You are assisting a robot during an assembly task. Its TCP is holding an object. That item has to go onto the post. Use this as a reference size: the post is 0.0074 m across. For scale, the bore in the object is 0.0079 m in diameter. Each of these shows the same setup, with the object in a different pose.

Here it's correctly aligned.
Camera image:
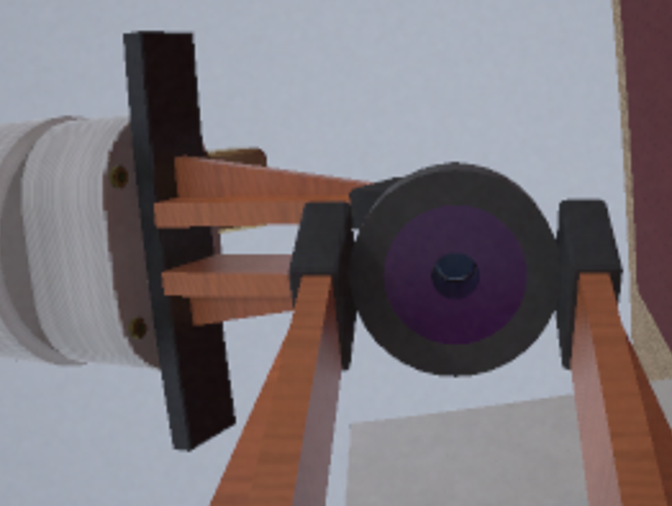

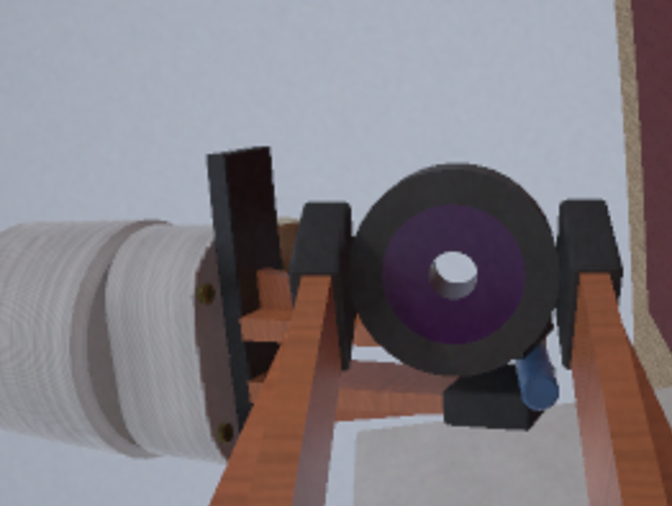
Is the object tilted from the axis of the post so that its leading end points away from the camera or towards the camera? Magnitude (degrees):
1° away
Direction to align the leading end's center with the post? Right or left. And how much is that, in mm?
10.9 mm right

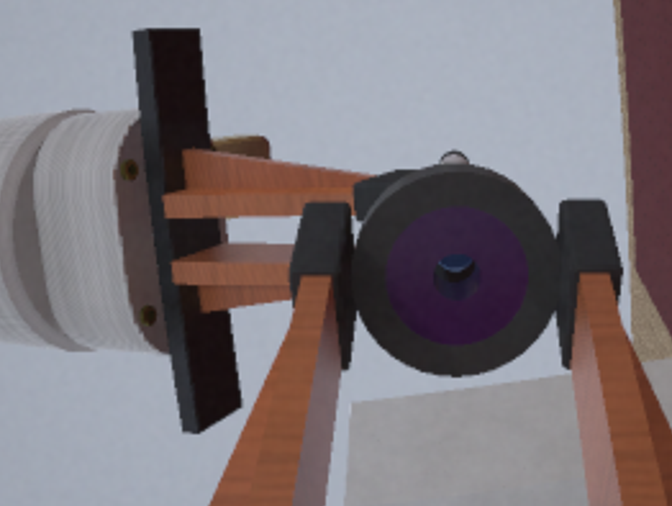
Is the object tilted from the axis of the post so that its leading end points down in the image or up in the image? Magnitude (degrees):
0°
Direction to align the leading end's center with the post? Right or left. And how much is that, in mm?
0.1 mm right

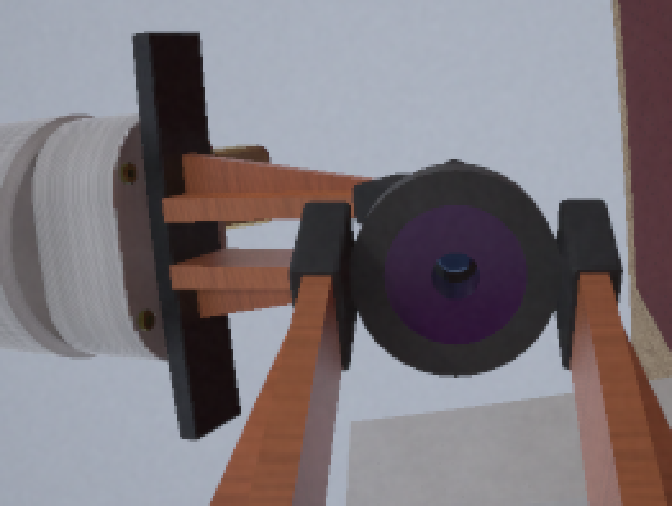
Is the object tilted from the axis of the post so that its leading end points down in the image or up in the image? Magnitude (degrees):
0°
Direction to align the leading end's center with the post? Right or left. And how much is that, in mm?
0.1 mm left

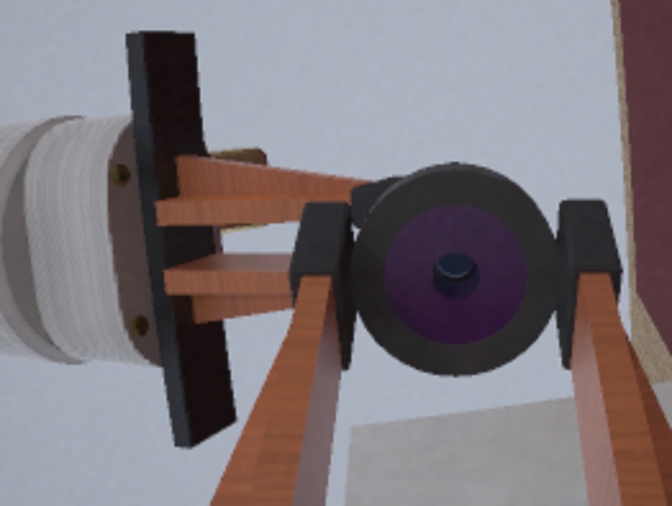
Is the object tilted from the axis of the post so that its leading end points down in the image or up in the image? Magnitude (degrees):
0°
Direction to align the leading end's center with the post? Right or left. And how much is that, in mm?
0.0 mm

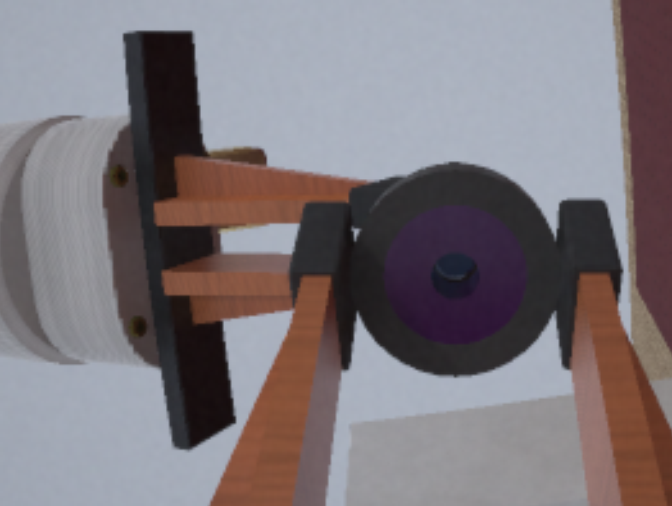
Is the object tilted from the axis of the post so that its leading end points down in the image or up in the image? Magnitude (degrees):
0°
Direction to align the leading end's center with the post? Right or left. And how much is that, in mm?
0.1 mm left

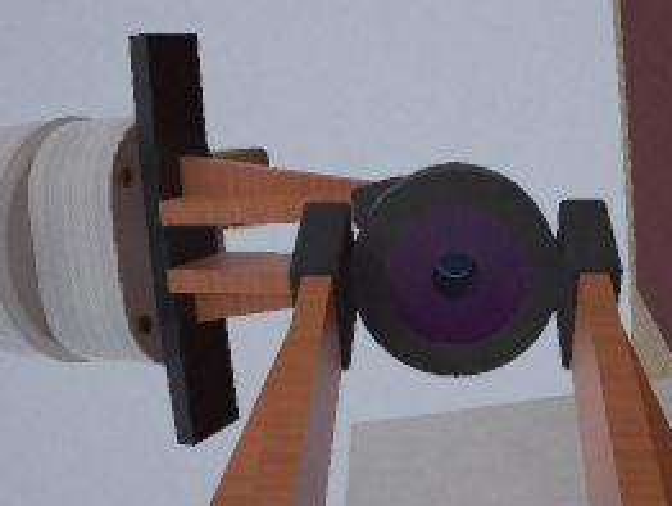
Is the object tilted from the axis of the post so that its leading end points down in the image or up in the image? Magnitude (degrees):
0°
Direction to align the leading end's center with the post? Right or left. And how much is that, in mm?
0.0 mm

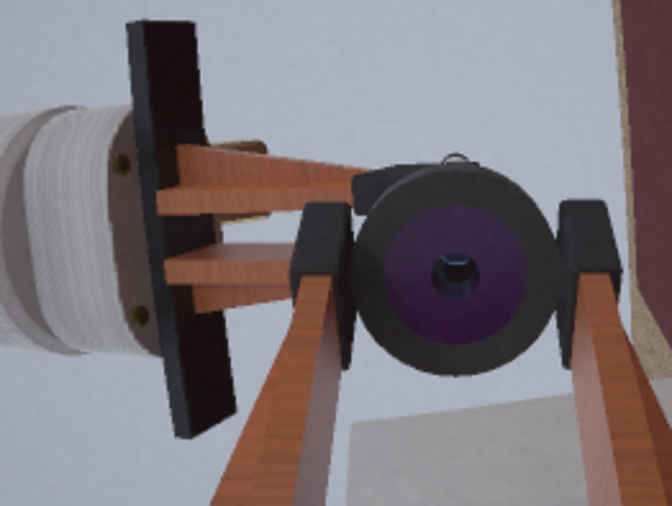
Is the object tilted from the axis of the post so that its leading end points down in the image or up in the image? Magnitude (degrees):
0°
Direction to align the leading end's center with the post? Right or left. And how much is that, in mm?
0.3 mm right
